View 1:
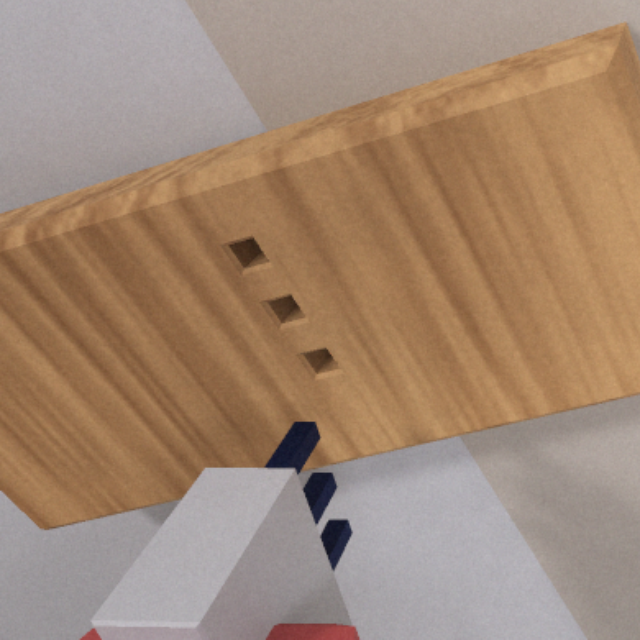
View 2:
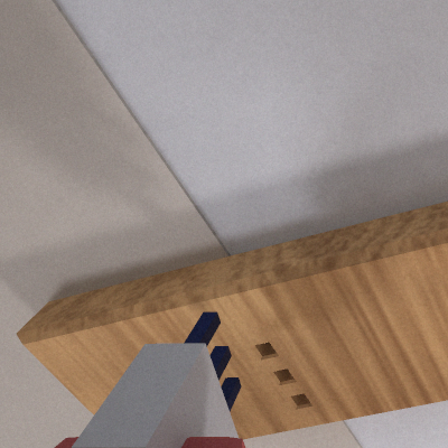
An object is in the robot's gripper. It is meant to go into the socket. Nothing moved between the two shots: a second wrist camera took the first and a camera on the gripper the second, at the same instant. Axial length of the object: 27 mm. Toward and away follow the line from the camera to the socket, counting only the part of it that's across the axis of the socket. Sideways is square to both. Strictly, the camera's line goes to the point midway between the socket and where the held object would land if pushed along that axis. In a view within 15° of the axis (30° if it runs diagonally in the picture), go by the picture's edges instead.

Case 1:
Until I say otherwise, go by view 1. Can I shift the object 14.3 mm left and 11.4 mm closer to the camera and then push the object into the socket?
Not yet. Turn the object 16° counterclockwise, as seen from its tail end. Then make that move, and slide it straight in.
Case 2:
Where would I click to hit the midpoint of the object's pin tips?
(324, 480)
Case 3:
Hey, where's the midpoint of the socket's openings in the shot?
(284, 312)
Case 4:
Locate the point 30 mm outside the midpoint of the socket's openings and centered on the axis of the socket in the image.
(118, 515)
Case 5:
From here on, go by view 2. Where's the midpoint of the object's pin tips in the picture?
(223, 351)
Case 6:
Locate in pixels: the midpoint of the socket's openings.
(283, 377)
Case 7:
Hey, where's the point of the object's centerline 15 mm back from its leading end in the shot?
(182, 427)
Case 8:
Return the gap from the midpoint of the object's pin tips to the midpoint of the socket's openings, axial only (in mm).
9.2 mm
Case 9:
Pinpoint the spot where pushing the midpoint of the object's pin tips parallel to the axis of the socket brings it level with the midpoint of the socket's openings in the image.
(243, 313)
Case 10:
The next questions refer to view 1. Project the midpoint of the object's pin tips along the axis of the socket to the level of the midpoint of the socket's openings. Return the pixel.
(355, 426)
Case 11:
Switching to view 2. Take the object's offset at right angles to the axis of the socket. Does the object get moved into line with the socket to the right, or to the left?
right
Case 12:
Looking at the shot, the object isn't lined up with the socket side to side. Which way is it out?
Left
